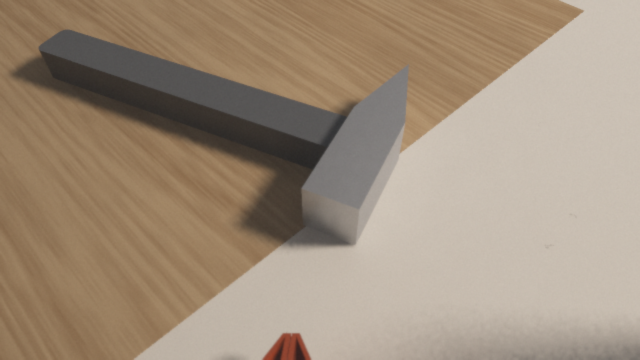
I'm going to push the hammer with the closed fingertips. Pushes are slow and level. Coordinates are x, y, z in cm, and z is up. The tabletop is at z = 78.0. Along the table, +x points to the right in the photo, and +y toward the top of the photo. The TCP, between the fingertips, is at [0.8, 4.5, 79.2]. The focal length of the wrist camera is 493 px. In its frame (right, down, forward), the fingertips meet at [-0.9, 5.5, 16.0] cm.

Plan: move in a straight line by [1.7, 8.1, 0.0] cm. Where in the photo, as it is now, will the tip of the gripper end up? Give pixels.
[338, 164]

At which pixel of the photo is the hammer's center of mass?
[342, 148]

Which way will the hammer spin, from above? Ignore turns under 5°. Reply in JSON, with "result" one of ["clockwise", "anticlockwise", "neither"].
{"result": "neither"}

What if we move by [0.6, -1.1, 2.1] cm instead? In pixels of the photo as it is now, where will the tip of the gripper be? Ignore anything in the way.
[307, 357]

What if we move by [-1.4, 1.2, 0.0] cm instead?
[251, 314]
